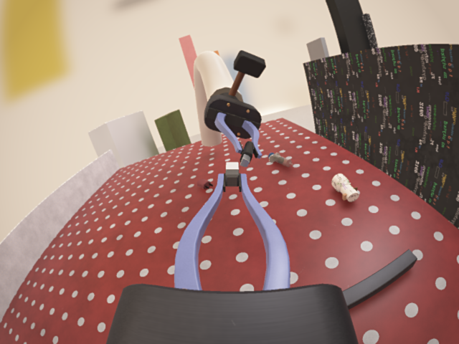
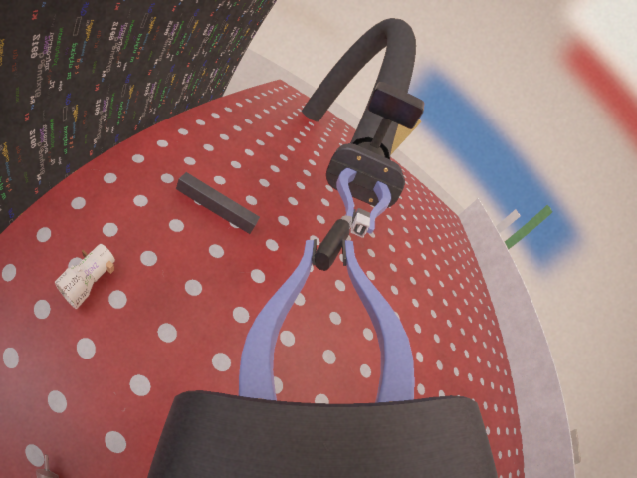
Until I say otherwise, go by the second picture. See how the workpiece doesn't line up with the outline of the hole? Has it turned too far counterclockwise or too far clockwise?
counterclockwise

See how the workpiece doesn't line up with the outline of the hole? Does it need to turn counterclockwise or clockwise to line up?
clockwise

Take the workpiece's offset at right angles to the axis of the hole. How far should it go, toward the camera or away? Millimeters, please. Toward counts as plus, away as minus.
-6.6 mm

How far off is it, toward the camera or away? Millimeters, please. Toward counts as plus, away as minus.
+6.6 mm

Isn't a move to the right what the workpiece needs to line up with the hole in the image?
Yes

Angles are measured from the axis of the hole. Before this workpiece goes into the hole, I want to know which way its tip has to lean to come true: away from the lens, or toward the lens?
Away from the lens

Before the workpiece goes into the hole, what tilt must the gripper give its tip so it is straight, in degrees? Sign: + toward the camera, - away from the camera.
-2°

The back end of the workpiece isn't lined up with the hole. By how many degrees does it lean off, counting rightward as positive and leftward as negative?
-10°

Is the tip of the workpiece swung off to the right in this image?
Yes.

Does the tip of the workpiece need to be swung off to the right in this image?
No.
